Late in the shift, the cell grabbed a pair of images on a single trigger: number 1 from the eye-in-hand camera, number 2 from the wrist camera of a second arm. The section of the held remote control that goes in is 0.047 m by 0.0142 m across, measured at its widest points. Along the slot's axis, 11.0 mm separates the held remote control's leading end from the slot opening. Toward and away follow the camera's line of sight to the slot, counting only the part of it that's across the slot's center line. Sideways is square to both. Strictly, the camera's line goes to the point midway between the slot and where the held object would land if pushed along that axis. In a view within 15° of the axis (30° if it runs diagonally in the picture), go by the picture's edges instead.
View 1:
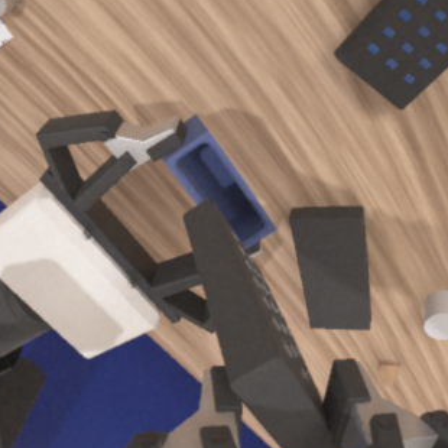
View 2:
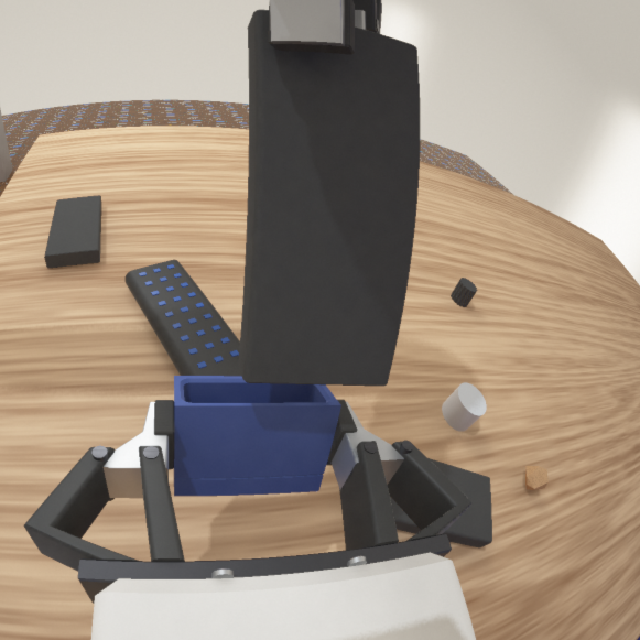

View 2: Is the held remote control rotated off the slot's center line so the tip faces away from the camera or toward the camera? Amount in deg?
0°
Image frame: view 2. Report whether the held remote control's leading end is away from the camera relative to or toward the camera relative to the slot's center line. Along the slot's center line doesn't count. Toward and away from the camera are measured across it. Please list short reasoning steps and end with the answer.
View 2: tip at [314, 375], slot at [255, 389]
View 1: tip at [225, 248], slot at [223, 196]
Let g be the gap along the axis, d the offset away from view 2's camera, and s the offset to the right in view 2
s ≈ 18.4 mm
In view 2 it looks 6.6 mm out along the axis: 0.9 g + 0.44 d - 0.03 s = 6.6
In view 1 it looks -9.6 mm across the axis (right is positive): 0.98 d - 0.2 s = -9.6
Solving: g = 10.9 mm, d = -6.0 mm
Answer: toward
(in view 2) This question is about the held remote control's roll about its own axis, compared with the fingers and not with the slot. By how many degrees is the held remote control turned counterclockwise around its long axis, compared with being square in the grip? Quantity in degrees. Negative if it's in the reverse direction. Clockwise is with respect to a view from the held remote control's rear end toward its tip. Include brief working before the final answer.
Across its tip, its midline runs from [242, 373] to [378, 377]
Square in the fingers, that would run from [247, 358] to [385, 394]
So it's rolled about 32° counterclockwise
Answer: 32
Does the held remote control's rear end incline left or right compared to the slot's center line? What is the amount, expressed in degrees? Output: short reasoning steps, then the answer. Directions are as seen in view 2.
Tip at [314, 375]
50 mm back along its center line: [333, 209]
If it were straight, that would be at [333, 209]
The difference has a component of 0.0 px right
At about 3.59 px/mm, that's 0.0 / 3.59 = 0.0 mm
Its rear end leans asin(0.0 / 50) = 0° that way
Answer: 0°
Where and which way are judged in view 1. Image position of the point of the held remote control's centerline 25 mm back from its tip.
[237, 276]
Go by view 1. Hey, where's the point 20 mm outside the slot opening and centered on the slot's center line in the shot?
[232, 213]
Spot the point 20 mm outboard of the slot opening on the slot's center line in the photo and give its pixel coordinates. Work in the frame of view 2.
[261, 333]
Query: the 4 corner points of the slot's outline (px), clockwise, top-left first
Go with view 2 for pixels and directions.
[183, 379], [314, 380], [329, 400], [184, 401]
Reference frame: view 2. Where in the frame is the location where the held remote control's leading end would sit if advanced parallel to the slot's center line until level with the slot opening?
[308, 406]
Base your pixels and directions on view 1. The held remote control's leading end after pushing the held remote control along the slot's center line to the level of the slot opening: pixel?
[220, 237]
